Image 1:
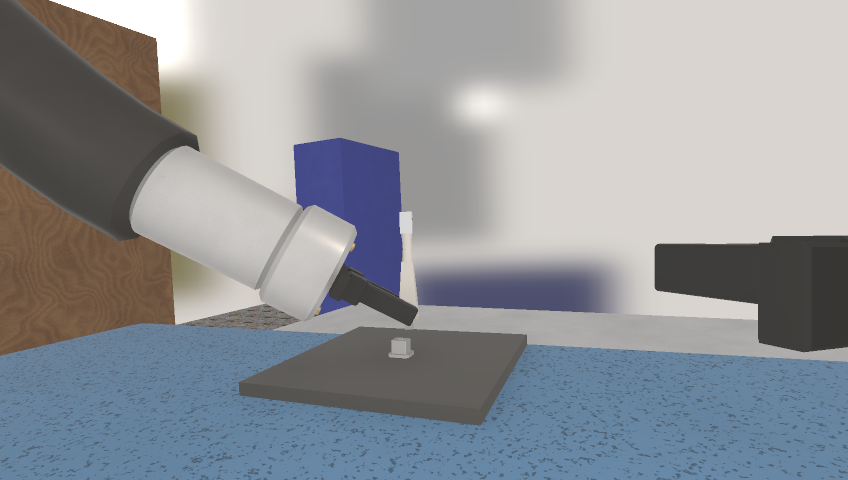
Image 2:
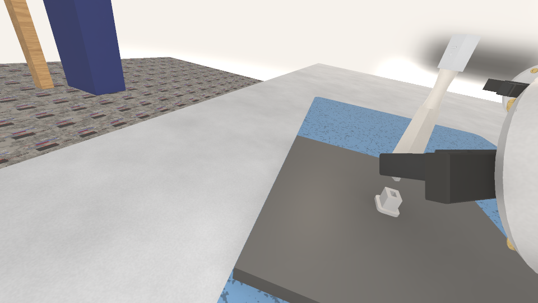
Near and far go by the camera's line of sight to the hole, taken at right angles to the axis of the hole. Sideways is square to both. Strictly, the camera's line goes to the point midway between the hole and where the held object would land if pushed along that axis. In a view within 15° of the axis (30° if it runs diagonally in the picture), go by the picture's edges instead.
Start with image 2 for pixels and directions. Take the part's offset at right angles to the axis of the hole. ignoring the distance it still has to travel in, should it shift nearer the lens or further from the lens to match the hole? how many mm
nearer the lens, 5 mm

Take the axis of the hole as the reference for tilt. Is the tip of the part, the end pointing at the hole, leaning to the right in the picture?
Yes

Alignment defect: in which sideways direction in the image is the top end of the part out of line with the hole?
Left

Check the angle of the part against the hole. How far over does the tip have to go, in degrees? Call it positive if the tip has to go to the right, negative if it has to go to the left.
-2°

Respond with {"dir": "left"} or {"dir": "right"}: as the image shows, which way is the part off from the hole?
{"dir": "left"}
